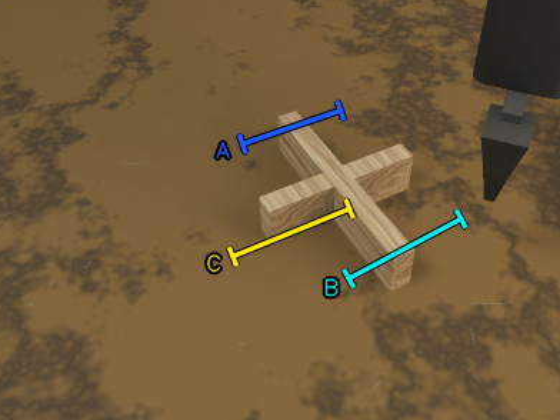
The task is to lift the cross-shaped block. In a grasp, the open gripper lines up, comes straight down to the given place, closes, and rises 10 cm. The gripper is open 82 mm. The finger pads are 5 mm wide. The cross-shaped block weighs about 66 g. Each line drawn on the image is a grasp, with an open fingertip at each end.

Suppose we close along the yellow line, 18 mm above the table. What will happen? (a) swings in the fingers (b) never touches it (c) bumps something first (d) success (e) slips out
c
